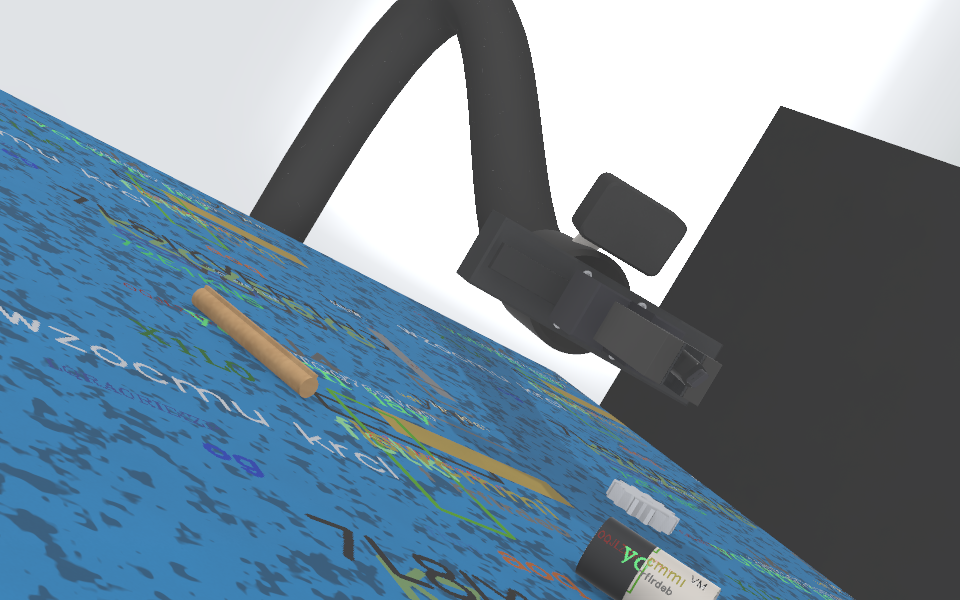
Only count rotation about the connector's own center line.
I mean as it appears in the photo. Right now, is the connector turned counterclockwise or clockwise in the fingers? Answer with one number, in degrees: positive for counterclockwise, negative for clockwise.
-22

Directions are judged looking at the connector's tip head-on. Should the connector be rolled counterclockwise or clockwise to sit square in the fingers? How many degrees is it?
22° counterclockwise

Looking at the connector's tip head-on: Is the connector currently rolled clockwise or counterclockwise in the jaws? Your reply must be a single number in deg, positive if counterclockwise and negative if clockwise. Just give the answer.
-22

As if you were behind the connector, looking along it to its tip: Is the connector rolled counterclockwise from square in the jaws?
Yes
